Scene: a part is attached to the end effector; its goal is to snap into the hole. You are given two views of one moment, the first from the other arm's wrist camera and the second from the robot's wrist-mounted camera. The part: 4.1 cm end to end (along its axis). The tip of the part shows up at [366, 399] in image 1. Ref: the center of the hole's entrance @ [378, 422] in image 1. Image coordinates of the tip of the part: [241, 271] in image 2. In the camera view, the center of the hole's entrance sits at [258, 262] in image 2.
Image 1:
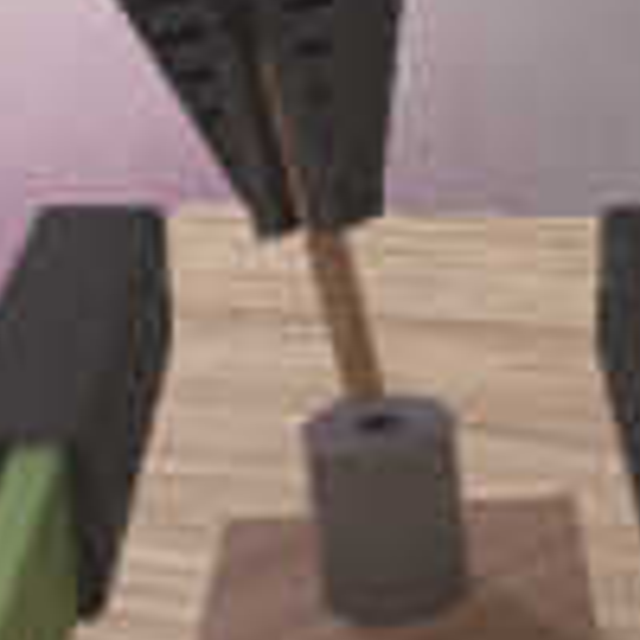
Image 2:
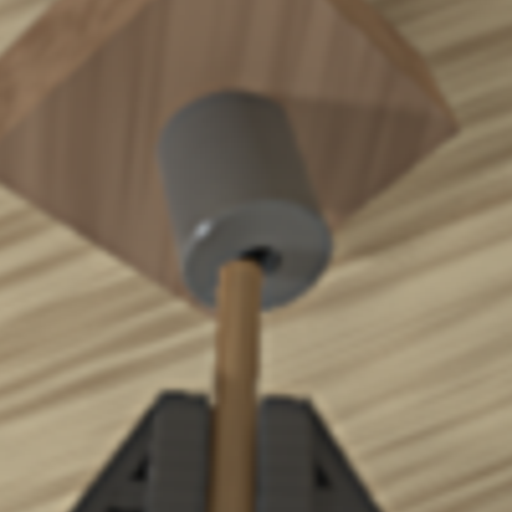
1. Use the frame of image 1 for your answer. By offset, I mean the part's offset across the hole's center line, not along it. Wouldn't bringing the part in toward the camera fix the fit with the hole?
Yes

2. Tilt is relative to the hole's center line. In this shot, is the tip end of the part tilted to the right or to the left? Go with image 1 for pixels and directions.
It's tilted to the right.

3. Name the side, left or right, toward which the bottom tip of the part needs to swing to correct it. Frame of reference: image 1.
left

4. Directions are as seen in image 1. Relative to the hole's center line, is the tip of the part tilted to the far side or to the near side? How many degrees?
Near side, 10°

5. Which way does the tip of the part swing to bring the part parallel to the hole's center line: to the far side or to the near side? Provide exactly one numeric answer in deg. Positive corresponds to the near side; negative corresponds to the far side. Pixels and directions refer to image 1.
-10
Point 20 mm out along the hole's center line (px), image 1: [359, 252]
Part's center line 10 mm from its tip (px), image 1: [345, 314]
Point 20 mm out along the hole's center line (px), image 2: [298, 399]
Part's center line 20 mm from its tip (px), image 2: [234, 411]
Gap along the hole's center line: 0.19 cm
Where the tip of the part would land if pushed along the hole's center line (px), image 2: [238, 259]
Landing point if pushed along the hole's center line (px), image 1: [368, 415]

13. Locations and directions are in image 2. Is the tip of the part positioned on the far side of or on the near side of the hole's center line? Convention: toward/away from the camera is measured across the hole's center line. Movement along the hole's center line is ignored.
Near side

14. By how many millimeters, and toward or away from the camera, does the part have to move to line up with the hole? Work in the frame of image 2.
1.3 mm away from the camera.
